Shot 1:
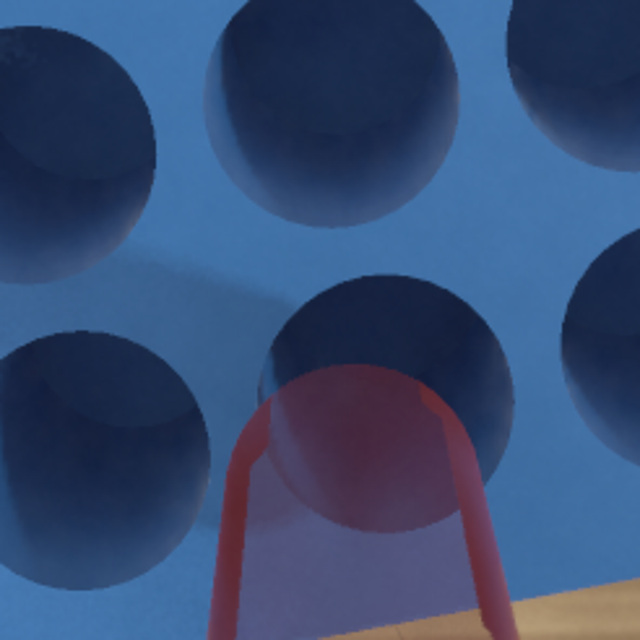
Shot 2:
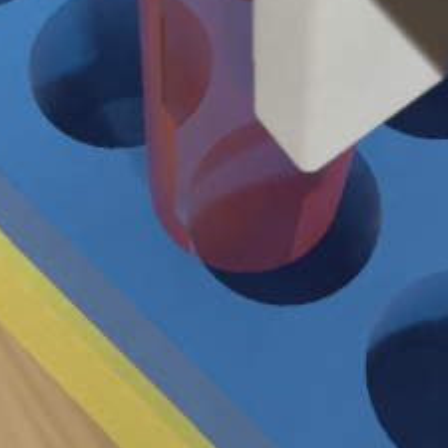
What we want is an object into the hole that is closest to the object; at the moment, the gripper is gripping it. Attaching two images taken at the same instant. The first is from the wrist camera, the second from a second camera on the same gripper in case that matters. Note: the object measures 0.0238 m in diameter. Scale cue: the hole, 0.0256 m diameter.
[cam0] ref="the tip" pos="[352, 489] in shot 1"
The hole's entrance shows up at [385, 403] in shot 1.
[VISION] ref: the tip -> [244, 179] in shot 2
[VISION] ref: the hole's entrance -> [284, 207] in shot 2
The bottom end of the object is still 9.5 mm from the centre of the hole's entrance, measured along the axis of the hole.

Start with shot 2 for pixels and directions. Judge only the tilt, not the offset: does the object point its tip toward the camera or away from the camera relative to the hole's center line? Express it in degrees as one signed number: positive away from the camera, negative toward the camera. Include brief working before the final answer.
If it were straight, the object would be seen about 21° from end-on
It's seen about 21° from end-on
Its back end leans 21 - 21 = 0°
Answer: 0
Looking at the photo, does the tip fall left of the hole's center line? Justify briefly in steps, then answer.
Tip at [244, 179], hole at [284, 207]
Gap along the axis ≈ 9.5 mm
Pushed straight in, it lands at [244, 206]
Its miss has a component of 40.1 px left
Scale that way ≈ 7.68 px/mm
Offset = 40.1 / 7.68 = 5.2 mm
Answer: yes
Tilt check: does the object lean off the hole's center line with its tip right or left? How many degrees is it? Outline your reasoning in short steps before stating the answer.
Tip at [244, 179]
20 mm back along its center line: [252, 113]
If it were straight, that would be at [246, 112]
The difference has a component of 6.4 px right
At about 9.03 px/mm, that's 6.4 / 9.03 = 0.7 mm
Its back end leans asin(0.7 / 20) = 2° that way, so its tip points left
Answer: left, 2 deg
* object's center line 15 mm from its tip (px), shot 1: [357, 566]
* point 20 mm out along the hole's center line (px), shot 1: [389, 496]
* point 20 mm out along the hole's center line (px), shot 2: [290, 147]
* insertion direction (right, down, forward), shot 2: [-0.02, 0.54, 0.84]
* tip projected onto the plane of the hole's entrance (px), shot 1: [353, 445]
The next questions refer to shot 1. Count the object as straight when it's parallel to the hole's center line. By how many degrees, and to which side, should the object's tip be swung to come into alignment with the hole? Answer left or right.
2 degrees, right
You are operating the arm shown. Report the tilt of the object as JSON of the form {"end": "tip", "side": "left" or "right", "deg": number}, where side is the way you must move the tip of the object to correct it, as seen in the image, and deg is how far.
{"end": "tip", "side": "right", "deg": 2}
